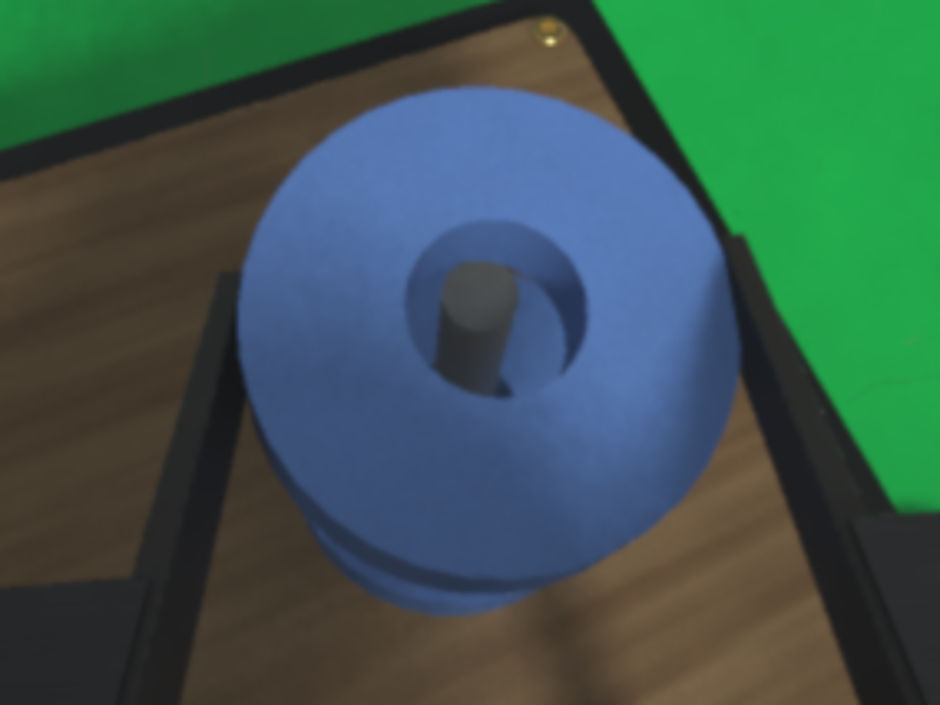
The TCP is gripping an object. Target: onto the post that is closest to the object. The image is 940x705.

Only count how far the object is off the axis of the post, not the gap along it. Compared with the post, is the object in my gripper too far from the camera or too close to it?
It's too close to the camera.
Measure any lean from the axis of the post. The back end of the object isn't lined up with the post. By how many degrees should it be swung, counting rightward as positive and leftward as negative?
-4°
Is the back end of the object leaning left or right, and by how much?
Right, 4°
